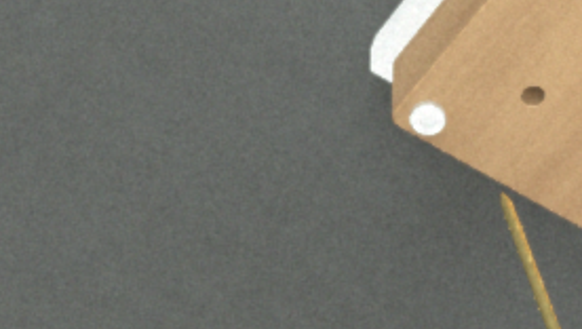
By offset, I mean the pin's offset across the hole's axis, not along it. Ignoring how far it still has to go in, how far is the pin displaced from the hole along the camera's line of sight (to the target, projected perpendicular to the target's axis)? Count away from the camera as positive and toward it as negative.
-7 mm
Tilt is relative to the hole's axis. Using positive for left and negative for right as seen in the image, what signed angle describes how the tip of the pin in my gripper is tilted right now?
9.0°
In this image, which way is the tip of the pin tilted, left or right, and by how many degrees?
Left, 9.0 degrees
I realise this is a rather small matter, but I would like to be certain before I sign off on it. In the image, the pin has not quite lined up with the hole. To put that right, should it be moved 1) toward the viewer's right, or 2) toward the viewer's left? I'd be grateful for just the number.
1
